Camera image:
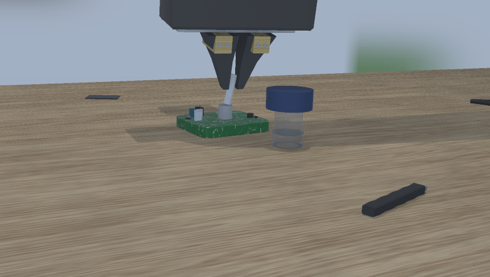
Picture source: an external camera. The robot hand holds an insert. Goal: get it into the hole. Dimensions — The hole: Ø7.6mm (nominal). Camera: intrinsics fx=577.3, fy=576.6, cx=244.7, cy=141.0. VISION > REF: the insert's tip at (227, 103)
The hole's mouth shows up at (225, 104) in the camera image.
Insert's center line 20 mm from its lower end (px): (231, 84)
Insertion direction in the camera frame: [-0.03, 0.97, 0.24]
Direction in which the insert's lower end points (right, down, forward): [-0.22, 0.96, 0.15]
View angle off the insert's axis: 85°
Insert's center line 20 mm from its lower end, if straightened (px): (227, 84)
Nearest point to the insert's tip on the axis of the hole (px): (225, 103)
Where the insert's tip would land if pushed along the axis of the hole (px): (227, 104)
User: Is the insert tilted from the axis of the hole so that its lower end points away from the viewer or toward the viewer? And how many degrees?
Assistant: Hard to tell from this view: probably between 13° toward and 21° away. I'd look again from closer, or from another side.
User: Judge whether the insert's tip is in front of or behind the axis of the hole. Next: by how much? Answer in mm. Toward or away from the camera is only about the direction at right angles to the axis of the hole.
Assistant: Can't tell exactly from this view: probably between 16 mm in front and 9 mm behind. I'd look again from closer, or from another side.
